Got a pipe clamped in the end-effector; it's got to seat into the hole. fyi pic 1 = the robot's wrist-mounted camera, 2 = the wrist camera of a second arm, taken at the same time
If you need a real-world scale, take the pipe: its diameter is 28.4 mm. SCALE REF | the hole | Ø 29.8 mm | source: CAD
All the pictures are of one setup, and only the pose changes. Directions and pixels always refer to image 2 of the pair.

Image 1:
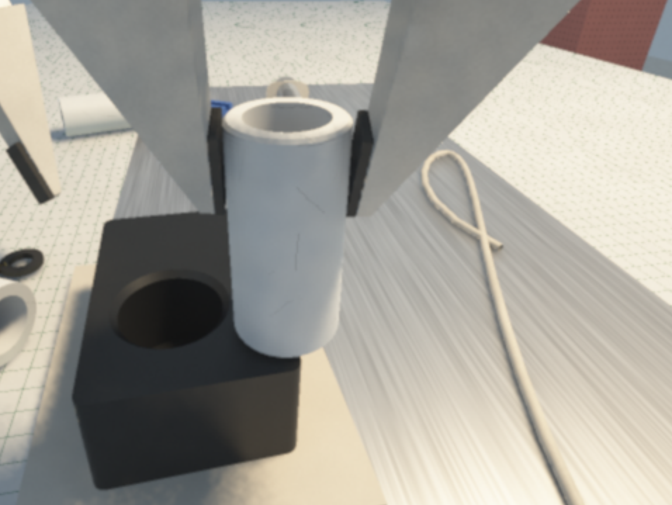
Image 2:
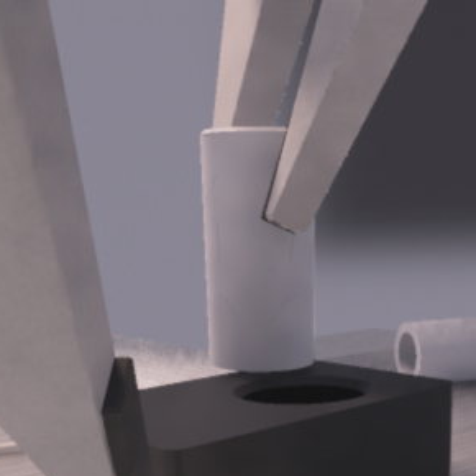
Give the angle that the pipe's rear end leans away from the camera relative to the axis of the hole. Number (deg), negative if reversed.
-1

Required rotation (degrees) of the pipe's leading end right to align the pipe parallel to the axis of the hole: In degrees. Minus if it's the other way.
2

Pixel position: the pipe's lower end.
(262, 361)

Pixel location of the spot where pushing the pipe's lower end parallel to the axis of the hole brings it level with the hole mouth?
(262, 367)

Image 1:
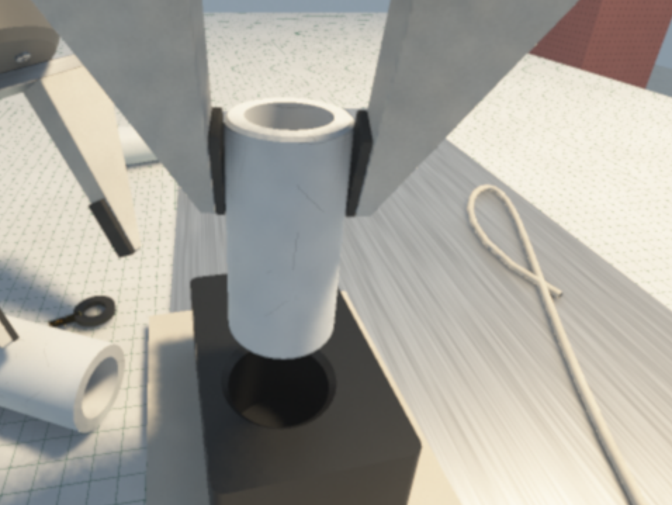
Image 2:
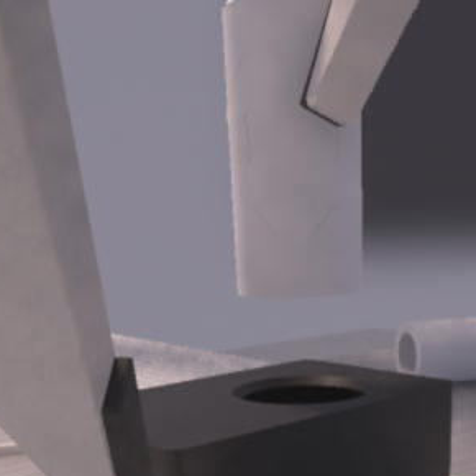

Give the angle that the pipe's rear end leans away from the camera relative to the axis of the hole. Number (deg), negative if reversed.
0

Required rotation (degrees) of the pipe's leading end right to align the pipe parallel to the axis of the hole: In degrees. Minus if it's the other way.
0

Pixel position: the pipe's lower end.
(300, 291)

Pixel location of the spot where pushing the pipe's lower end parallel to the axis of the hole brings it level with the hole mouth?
(303, 389)

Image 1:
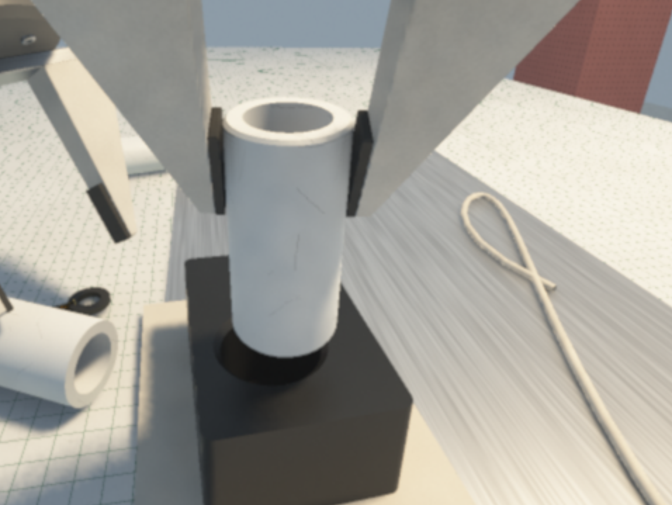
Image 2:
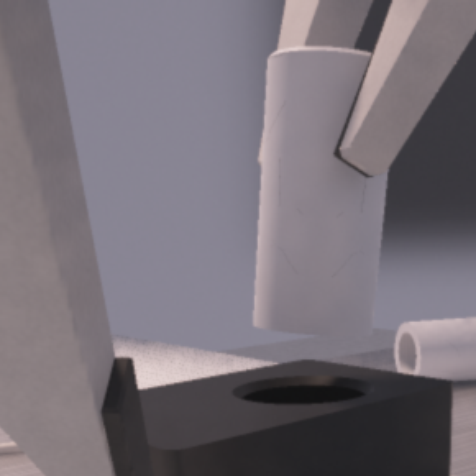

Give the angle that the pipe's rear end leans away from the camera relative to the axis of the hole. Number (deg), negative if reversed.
2

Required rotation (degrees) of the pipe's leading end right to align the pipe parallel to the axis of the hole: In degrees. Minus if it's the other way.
6

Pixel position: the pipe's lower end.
(312, 329)

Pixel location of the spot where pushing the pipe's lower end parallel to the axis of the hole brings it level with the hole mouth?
(314, 384)

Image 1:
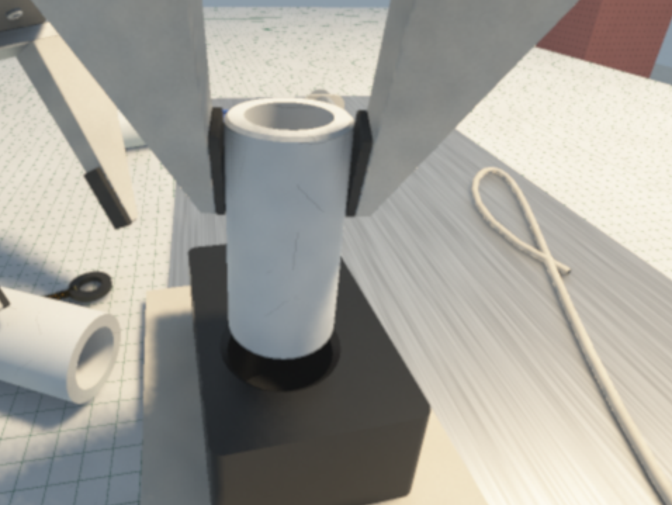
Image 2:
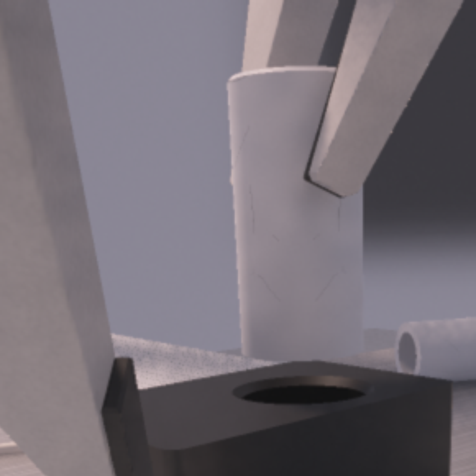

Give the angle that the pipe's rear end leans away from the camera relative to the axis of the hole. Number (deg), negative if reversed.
0

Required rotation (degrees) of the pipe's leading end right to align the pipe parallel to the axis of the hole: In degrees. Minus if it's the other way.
0

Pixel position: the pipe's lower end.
(302, 350)

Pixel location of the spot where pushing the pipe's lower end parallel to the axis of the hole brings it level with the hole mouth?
(304, 389)

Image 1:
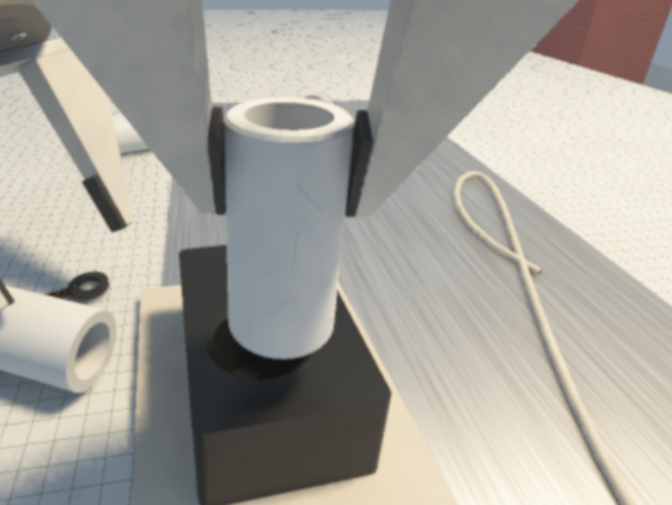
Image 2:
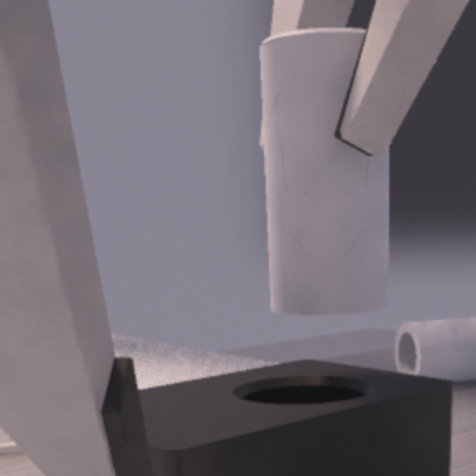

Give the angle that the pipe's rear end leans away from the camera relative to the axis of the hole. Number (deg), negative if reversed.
0

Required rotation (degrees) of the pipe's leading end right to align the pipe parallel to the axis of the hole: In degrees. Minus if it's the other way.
0

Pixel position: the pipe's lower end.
(329, 307)

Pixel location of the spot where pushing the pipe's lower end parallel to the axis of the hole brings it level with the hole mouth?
(331, 379)
